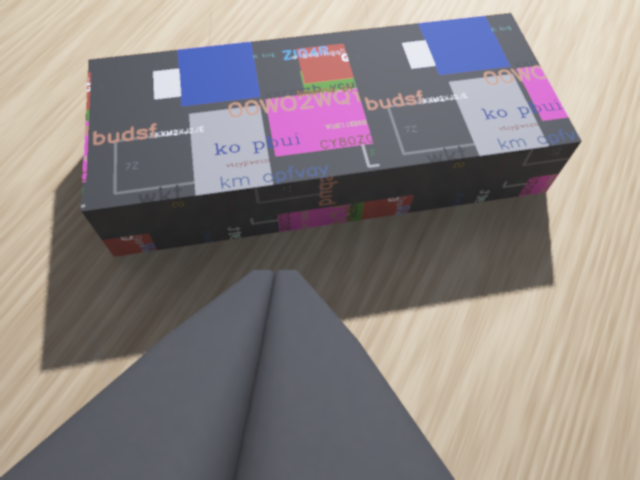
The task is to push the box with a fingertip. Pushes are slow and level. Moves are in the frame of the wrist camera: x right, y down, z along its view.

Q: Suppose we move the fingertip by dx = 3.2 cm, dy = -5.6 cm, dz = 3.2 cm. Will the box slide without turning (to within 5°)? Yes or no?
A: No

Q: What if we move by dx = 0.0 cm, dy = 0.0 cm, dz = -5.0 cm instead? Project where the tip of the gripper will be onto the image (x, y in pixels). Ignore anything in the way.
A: (253, 305)
